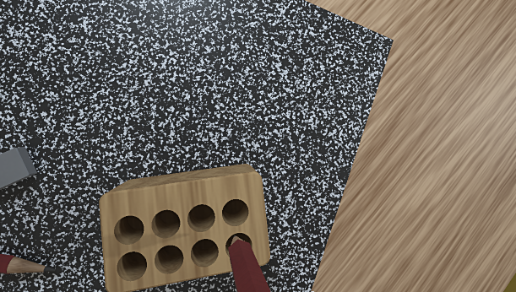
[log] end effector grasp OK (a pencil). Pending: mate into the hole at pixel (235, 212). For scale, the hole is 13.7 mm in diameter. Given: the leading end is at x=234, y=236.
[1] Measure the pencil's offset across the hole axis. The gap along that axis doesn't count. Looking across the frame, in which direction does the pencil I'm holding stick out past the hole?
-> To the left.

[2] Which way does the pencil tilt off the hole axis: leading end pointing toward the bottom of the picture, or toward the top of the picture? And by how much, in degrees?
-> down, 2°

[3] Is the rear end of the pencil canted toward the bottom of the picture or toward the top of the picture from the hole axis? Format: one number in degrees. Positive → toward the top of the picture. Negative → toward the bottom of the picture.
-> 2

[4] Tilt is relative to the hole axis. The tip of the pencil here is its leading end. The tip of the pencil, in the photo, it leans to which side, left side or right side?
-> left

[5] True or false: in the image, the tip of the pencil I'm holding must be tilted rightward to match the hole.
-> True

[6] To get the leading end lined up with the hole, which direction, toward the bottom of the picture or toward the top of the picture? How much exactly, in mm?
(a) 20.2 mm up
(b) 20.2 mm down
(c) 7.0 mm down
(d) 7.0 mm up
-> d

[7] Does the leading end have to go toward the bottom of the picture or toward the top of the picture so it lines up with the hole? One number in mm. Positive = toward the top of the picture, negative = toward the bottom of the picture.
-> 7.0

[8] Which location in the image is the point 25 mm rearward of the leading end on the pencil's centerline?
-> x=240, y=253

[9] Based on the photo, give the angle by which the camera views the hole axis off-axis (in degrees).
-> 13°

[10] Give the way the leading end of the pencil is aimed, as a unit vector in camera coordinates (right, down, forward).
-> [-0.22, 0.12, 0.97]

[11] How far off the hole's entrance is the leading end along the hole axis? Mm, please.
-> Hard to tell from nearly end-on: roughly 10 to 30 mm. A look from the side would settle it.

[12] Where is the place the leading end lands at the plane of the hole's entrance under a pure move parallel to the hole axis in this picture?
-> x=232, y=226

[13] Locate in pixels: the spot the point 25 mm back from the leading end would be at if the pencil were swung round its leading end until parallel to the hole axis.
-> x=238, y=255
